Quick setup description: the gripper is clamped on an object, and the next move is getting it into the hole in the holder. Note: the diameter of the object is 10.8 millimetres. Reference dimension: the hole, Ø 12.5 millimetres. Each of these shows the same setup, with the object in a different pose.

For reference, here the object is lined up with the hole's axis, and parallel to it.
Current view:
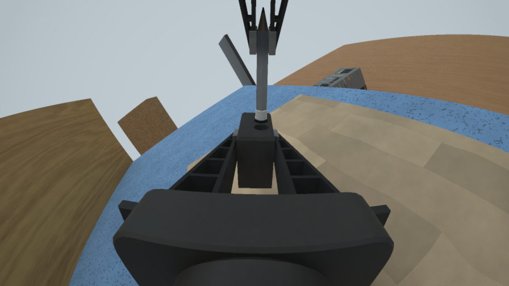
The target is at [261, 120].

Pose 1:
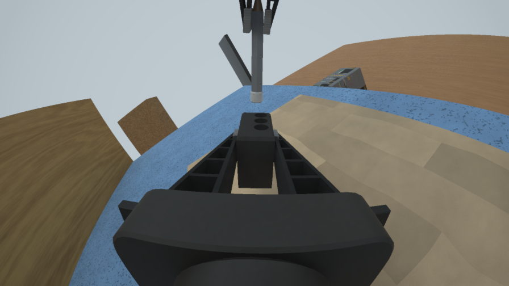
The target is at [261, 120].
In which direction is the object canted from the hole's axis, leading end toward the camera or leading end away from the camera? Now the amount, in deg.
0 degrees
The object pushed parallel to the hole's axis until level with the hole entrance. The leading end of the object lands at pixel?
[256, 120]

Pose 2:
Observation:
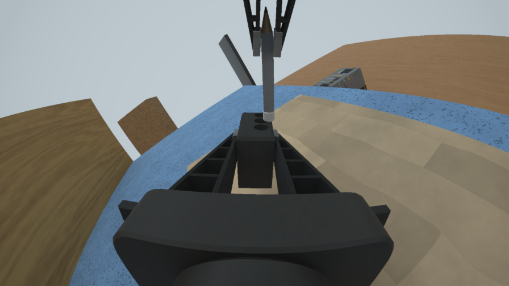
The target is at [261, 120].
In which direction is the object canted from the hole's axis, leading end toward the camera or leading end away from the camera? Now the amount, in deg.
away, 8 degrees
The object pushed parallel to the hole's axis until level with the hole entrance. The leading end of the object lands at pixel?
[268, 120]
